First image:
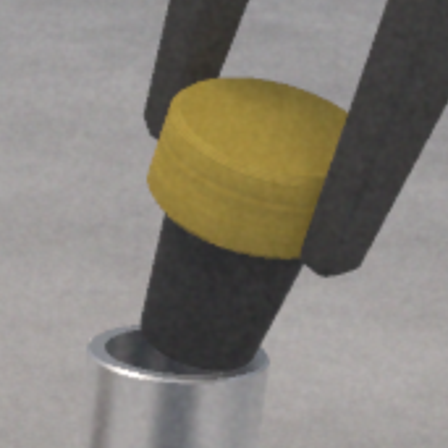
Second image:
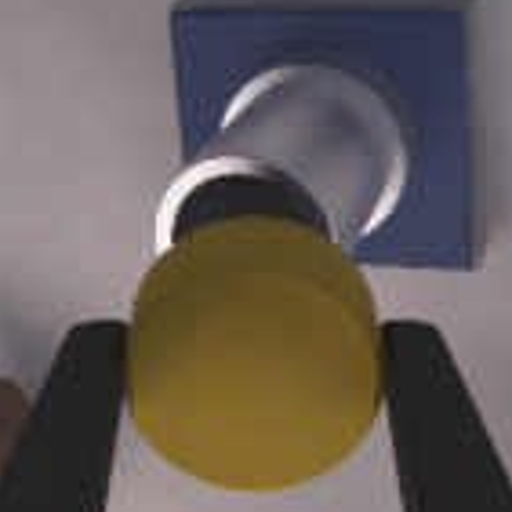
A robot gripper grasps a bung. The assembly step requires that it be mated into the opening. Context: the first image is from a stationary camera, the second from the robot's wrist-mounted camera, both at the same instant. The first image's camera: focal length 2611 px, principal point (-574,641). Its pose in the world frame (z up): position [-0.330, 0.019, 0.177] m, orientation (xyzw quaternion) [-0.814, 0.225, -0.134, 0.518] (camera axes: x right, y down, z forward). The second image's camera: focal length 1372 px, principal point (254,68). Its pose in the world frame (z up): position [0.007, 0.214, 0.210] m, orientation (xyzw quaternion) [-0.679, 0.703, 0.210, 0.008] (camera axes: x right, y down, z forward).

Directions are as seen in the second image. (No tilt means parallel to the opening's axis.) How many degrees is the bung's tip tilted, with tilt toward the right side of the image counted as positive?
-17°

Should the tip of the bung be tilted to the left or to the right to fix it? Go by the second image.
The tip should be tilted to the right.
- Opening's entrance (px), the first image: (177,351)
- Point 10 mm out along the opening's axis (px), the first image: (185,282)

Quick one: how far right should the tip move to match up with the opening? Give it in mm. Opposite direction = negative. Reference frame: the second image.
-2.2

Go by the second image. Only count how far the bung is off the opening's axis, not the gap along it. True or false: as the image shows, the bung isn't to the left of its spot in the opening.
True
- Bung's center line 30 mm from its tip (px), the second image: (254,365)
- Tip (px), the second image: (254,246)
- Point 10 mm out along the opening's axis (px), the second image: (218,278)
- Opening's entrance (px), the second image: (243,245)
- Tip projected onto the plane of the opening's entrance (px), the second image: (260,238)
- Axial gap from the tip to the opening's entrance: 2.6 mm
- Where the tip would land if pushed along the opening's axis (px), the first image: (195,354)
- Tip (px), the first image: (197,336)
